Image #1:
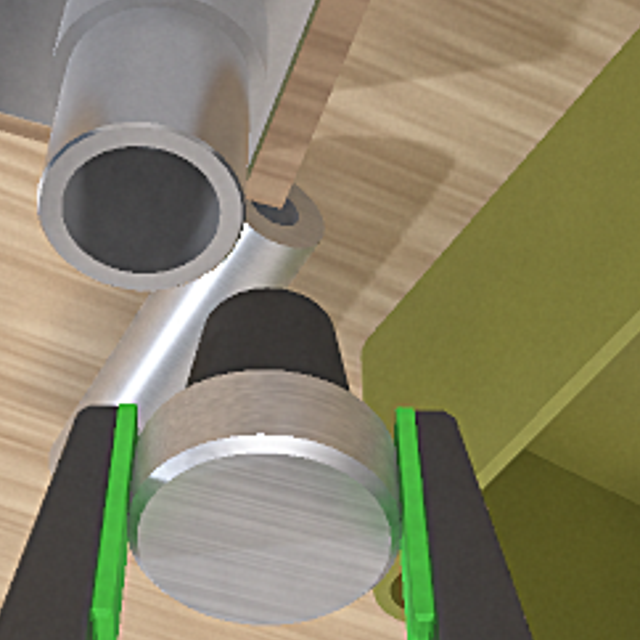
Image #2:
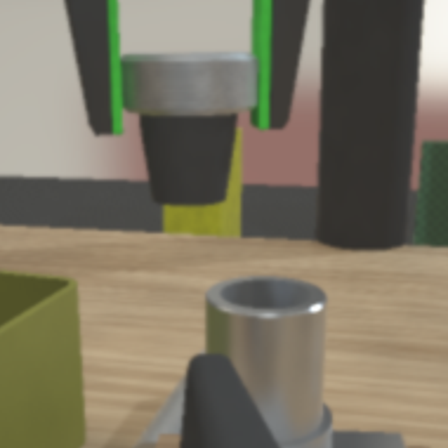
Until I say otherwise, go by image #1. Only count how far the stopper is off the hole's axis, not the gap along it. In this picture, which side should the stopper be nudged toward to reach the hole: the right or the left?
It should be nudged toward the left.
